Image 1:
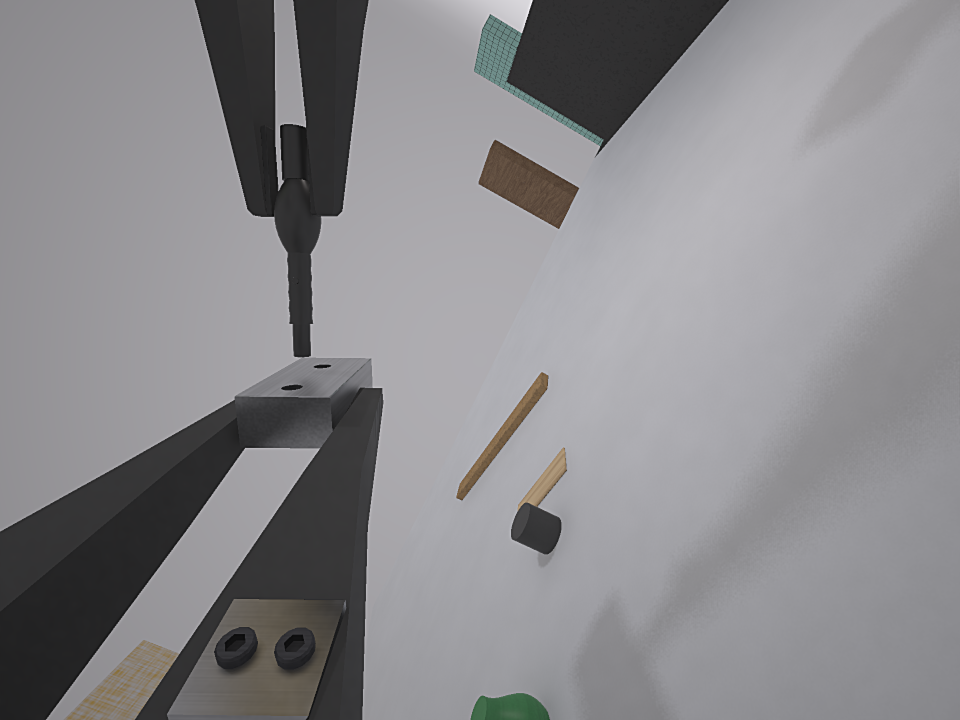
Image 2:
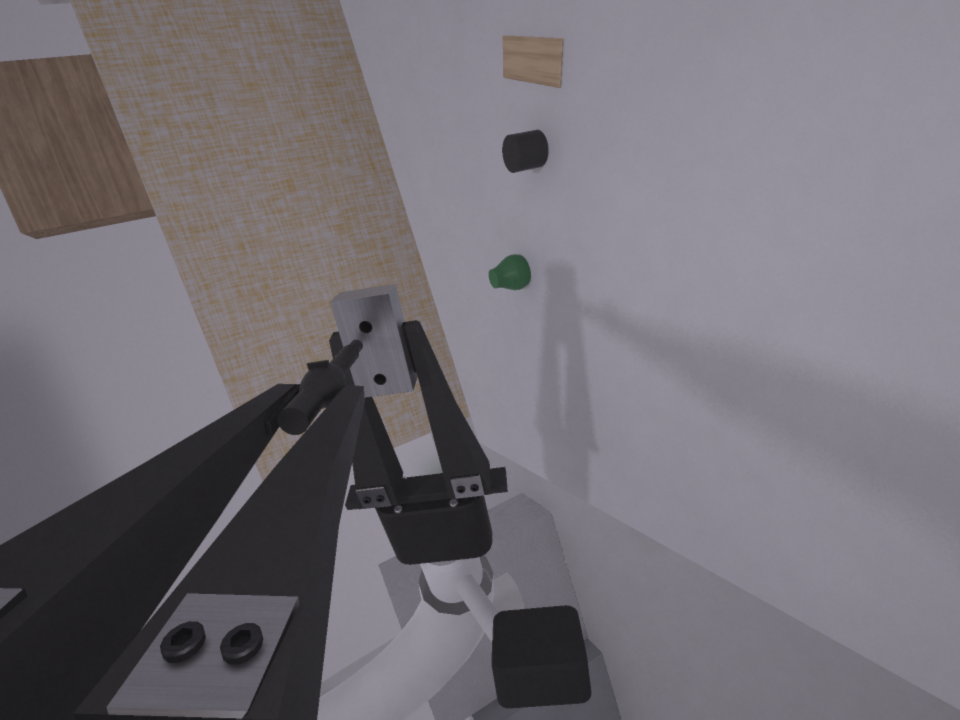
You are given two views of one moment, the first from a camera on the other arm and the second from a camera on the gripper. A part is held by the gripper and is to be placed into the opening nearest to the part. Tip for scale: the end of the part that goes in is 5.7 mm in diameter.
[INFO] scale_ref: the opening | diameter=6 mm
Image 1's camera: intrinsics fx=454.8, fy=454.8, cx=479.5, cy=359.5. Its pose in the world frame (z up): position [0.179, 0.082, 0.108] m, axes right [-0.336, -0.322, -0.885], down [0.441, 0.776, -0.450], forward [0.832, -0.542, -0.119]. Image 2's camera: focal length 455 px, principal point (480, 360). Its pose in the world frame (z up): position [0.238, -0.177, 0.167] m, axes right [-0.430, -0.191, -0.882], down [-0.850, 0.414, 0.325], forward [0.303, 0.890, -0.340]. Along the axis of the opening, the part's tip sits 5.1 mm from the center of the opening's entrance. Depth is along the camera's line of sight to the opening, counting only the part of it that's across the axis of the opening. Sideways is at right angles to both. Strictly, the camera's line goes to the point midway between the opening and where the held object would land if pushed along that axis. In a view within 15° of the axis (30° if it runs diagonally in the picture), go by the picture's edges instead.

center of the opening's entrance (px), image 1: (322, 366)
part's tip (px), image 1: (302, 356)
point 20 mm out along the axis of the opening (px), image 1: (318, 311)
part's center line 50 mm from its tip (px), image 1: (297, 206)
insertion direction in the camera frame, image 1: [-0.01, 0.97, 0.22]
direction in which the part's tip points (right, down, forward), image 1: [-0.03, 0.99, 0.15]
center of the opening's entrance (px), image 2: (365, 327)
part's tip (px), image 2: (356, 345)
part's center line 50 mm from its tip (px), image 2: (319, 389)
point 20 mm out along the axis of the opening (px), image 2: (354, 343)
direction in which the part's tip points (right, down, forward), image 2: [0.01, -0.34, 0.94]
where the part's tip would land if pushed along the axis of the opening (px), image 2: (359, 341)
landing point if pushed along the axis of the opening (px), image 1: (303, 370)
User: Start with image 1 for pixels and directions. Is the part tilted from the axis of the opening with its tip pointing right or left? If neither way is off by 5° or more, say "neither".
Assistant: neither
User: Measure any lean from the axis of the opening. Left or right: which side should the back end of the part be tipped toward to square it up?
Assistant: Left
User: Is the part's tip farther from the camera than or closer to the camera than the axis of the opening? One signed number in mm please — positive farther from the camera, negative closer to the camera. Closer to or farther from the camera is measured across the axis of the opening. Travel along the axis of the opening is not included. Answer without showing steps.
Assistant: -4.3
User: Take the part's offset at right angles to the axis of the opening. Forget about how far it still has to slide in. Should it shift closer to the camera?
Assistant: No
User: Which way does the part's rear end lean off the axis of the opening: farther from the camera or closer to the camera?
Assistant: farther
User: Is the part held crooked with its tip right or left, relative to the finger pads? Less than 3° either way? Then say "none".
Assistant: none
